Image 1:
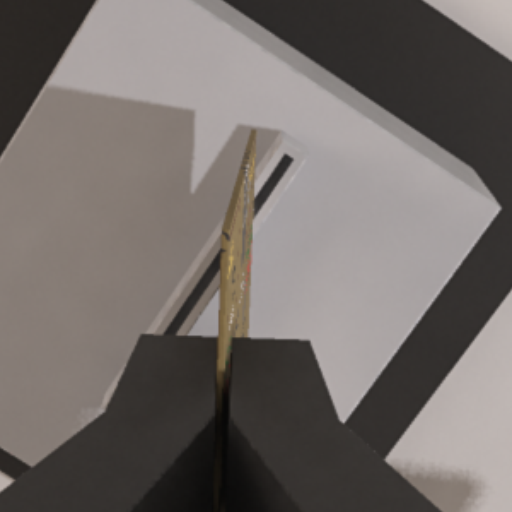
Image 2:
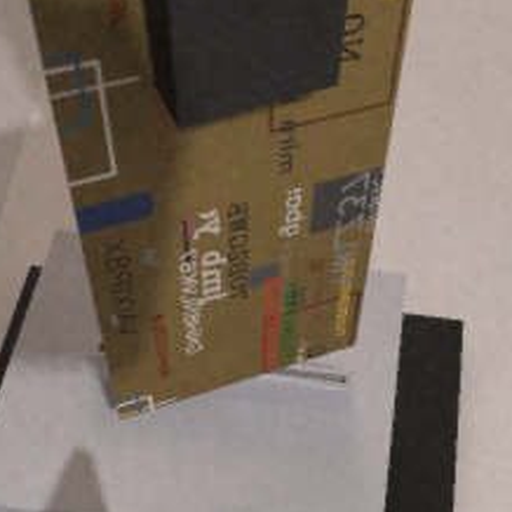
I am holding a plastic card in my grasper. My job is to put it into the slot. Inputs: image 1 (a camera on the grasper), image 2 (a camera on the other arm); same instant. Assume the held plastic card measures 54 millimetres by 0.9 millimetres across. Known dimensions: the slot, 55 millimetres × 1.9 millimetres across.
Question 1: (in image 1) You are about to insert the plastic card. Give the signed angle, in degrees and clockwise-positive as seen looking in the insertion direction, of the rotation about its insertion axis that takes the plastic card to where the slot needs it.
+31°
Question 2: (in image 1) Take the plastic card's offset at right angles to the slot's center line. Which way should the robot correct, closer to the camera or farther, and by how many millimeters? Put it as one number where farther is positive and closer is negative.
+2 mm
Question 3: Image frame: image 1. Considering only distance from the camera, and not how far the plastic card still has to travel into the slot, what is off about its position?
It is too close to the camera
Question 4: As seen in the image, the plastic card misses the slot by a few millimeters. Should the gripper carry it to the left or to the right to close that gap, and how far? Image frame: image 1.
To the left, 8 mm
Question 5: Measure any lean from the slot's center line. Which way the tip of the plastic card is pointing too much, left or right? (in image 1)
It points too much to the right.
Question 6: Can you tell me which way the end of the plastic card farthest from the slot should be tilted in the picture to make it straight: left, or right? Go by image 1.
Right
